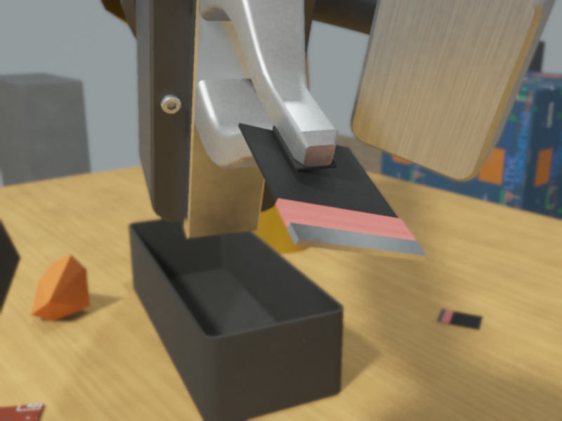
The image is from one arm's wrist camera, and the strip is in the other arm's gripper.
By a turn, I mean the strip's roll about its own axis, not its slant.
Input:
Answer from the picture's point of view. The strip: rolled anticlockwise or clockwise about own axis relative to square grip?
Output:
clockwise

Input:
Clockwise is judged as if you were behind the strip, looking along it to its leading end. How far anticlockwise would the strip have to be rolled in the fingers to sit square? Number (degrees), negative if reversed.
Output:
-17

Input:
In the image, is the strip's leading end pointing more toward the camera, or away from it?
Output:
toward

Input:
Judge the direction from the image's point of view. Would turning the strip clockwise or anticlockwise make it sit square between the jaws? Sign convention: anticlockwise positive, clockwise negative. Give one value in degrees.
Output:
+17

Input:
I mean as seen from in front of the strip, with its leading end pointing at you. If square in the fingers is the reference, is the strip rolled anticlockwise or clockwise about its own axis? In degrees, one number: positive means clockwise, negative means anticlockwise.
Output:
+17
